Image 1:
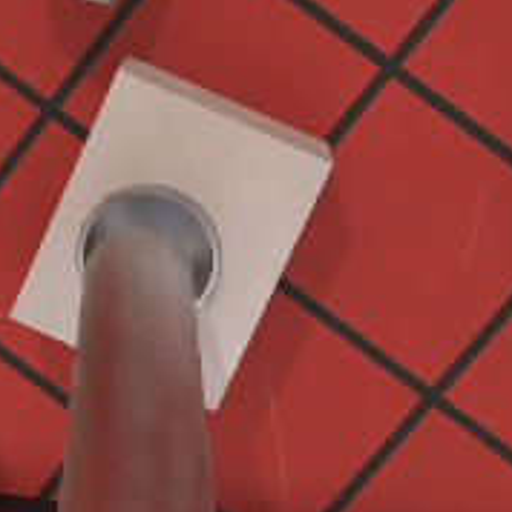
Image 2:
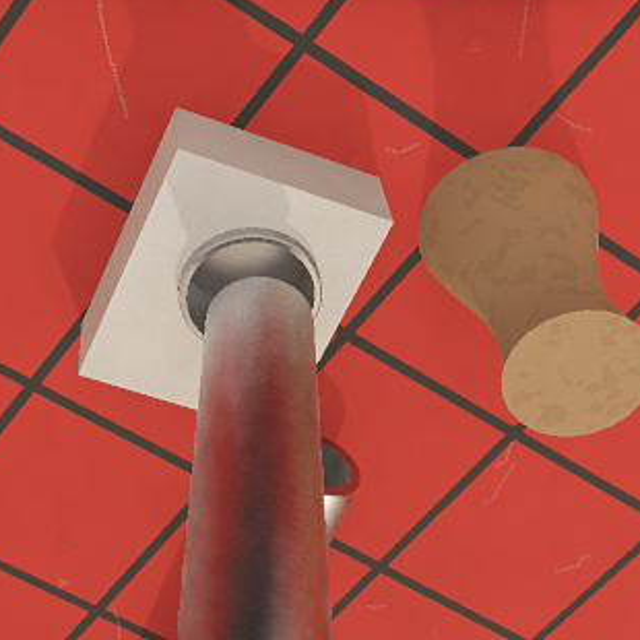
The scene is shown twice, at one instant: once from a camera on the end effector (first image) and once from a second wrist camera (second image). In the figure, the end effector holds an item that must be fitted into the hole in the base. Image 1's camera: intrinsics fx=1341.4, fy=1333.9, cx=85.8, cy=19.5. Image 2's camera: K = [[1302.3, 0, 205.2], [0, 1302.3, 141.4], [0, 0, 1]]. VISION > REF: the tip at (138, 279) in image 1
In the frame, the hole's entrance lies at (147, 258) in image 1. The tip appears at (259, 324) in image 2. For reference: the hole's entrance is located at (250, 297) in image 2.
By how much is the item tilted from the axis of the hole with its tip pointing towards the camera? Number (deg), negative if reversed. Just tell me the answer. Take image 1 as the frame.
3
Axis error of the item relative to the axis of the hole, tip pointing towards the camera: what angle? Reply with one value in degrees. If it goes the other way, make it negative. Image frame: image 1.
3
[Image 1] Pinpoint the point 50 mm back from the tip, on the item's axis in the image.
(137, 414)
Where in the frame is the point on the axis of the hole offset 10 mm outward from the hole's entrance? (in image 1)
(143, 275)
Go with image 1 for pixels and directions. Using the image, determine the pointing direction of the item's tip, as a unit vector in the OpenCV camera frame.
[0.04, -0.21, 0.98]
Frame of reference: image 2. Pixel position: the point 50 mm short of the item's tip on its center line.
(256, 495)
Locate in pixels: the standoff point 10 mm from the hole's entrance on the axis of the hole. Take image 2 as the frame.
(254, 327)
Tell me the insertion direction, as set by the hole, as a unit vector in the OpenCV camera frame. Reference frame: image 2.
[-0.04, -0.45, 0.89]
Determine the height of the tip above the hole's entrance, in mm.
10 mm
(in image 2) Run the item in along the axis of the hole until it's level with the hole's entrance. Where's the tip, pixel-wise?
(255, 294)
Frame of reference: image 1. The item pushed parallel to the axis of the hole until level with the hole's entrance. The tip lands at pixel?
(142, 262)
